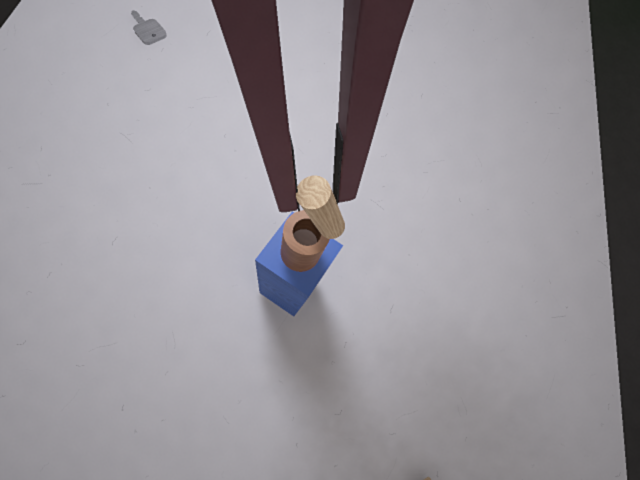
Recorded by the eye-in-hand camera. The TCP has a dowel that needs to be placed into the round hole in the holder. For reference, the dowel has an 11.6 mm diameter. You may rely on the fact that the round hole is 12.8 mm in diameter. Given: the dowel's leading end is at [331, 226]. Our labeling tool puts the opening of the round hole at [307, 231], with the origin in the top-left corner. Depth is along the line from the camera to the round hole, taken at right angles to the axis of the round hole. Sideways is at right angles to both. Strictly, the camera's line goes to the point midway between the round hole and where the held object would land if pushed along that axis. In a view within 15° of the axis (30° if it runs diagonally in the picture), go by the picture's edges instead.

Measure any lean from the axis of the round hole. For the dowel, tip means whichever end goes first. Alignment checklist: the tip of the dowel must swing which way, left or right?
left

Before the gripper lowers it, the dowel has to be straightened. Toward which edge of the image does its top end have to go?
Right

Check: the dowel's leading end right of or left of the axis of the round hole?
Right

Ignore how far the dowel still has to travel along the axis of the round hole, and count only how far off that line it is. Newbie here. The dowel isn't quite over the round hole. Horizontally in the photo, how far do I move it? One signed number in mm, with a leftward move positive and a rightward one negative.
+9.0 mm

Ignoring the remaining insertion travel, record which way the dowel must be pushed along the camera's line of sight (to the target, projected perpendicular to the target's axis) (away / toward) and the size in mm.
Toward, 5.8 mm

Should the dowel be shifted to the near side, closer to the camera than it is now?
Yes

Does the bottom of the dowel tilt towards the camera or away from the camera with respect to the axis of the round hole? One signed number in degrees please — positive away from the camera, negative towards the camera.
11
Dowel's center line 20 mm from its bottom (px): [323, 211]
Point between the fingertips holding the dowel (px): [316, 200]
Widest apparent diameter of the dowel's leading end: 27 px
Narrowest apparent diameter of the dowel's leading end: 25 px
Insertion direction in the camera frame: [-0.15, 0.31, 0.94]
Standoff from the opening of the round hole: 3.3 mm
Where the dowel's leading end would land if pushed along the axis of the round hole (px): [330, 228]
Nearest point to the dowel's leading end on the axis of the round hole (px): [308, 229]
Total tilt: 20°
